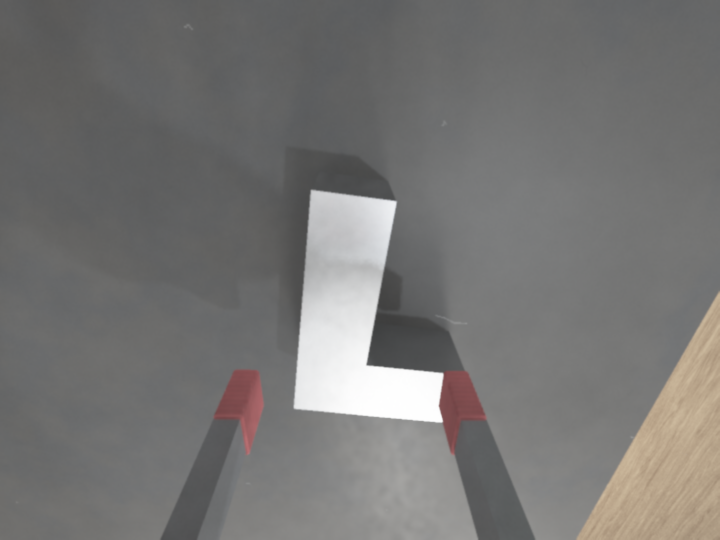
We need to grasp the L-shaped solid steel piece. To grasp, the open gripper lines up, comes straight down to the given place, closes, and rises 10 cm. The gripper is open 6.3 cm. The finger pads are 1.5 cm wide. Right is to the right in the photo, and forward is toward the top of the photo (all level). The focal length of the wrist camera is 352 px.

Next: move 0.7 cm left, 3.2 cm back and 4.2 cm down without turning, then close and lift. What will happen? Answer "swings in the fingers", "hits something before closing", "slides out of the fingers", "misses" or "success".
hits something before closing
